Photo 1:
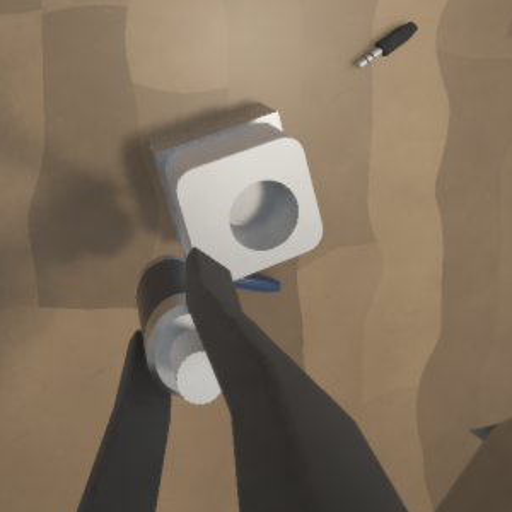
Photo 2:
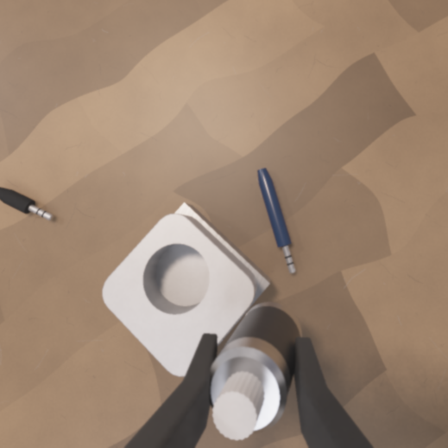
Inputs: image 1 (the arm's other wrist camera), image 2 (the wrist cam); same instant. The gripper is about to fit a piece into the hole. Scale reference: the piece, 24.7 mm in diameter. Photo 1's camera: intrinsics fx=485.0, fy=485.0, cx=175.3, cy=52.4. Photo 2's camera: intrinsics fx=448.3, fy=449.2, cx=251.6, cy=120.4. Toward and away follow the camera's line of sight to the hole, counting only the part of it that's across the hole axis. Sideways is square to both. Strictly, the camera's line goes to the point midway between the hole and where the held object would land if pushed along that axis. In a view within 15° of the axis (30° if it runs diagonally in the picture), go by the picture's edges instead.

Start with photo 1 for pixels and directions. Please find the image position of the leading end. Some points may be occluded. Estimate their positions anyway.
(167,287)

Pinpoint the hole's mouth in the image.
(264,215)

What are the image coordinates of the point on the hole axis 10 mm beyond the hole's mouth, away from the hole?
(274,227)

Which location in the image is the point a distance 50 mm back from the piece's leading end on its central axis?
(192,355)

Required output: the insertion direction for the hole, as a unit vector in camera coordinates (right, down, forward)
[-0.19, -0.10, 0.98]

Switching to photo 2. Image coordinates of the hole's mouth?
(176,278)

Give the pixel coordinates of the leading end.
(271,332)

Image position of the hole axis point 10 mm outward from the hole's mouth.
(170,280)

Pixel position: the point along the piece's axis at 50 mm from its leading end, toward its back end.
(243,395)

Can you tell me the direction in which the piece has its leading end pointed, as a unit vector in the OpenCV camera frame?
[0.21, 0.09, 0.97]

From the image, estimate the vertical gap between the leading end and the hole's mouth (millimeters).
2.3 mm

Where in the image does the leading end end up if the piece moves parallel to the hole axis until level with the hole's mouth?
(271,331)

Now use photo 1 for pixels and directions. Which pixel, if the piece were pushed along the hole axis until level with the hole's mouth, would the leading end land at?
(166,283)

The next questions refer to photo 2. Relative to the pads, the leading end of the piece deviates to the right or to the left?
right

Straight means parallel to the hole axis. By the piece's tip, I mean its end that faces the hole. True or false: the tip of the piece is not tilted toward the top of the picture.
False

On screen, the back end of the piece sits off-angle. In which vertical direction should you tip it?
Up

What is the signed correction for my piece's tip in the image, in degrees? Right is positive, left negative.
-9°

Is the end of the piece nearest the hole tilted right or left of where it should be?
right

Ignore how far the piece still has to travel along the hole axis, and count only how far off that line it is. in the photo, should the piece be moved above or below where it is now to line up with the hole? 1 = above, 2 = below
1

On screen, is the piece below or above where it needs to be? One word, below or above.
below
